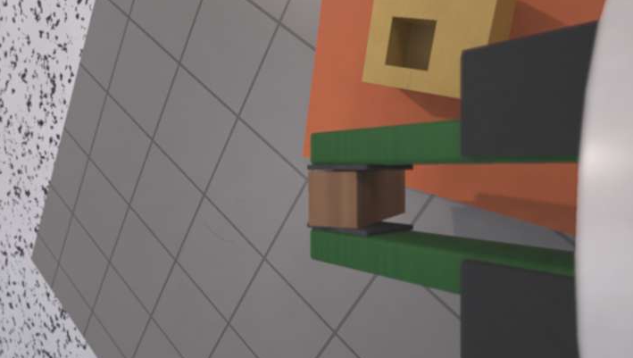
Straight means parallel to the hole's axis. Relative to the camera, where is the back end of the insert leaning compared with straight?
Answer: Toward the camera
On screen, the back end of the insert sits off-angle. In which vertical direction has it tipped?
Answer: Up
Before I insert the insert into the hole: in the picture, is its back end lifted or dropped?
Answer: Lifted
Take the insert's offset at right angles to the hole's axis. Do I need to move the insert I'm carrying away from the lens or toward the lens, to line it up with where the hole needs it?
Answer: I need to move it toward the lens.
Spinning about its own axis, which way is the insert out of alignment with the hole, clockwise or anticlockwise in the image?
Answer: It's out anticlockwise.
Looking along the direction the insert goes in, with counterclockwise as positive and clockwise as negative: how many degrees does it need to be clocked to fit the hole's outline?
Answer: -14°
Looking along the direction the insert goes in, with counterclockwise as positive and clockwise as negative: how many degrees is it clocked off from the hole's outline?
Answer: 14°
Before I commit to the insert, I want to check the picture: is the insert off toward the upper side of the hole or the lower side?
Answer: It's off toward the lower side in the picture.
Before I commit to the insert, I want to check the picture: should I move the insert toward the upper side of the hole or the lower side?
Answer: Move it toward the upper side in the picture.
